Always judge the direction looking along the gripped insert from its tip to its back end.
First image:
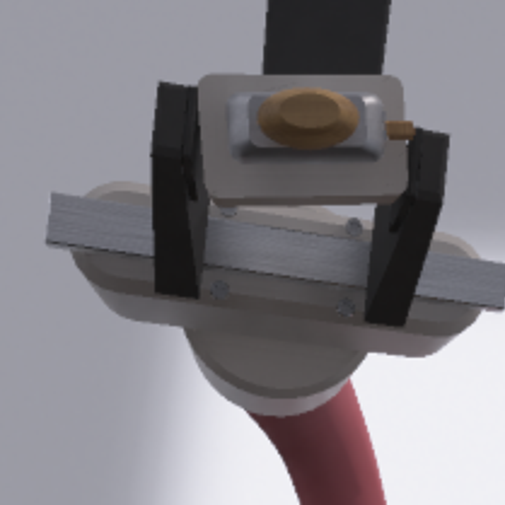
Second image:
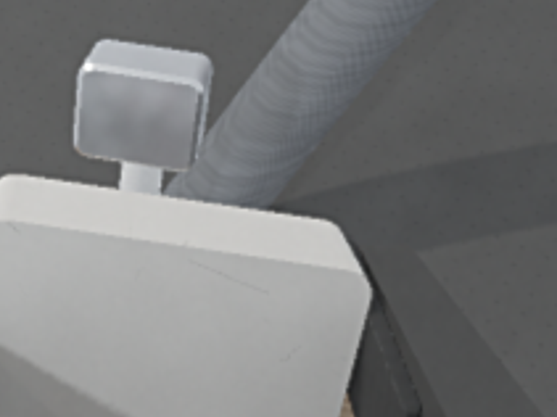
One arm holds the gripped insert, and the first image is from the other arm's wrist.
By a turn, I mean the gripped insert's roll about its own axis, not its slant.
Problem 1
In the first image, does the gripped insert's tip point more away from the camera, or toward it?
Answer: Toward

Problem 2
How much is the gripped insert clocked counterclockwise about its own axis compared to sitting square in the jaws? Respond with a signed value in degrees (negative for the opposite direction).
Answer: 10

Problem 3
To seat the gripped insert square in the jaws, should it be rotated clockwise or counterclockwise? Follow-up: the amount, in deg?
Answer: 10 degrees clockwise
